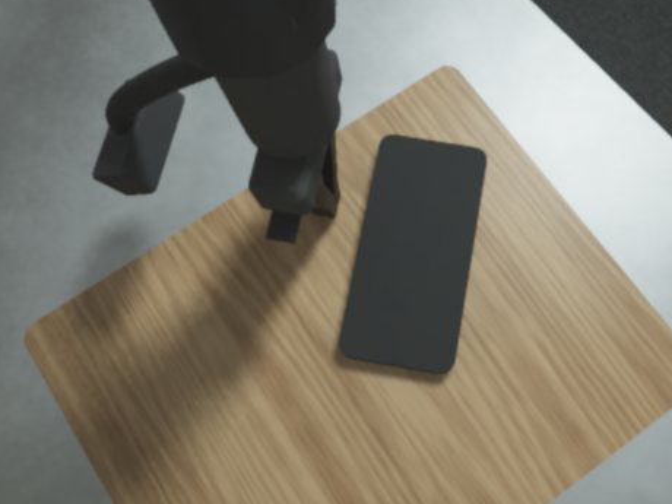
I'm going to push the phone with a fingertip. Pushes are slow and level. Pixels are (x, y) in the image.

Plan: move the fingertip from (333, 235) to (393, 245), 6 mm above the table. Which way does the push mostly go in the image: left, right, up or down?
right

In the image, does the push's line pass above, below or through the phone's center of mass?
Through it

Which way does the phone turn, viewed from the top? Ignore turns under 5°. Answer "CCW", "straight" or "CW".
straight
